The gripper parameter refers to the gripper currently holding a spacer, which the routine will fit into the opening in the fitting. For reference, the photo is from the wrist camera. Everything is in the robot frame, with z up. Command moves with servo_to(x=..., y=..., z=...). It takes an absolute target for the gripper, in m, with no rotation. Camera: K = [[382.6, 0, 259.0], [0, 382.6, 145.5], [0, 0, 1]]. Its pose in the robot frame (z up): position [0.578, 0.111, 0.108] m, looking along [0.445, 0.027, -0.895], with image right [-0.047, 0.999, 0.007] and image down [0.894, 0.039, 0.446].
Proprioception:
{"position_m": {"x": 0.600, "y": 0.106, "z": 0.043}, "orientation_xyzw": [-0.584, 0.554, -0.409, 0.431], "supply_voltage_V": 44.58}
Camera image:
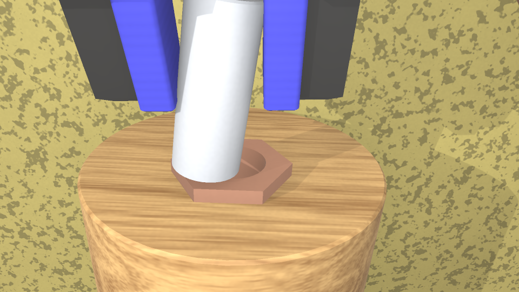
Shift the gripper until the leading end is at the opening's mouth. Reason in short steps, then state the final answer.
Now at {"x": 0.600, "y": 0.106, "z": 0.043}
Move by {"x": 0.002, "y": 0.005, "z": -0.005}
x: 0.600 + 0.002 = 0.602
y: 0.106 + 0.005 = 0.111
z: 0.043 - 0.005 = 0.038
So: servo_to(x=0.602, y=0.111, z=0.038)
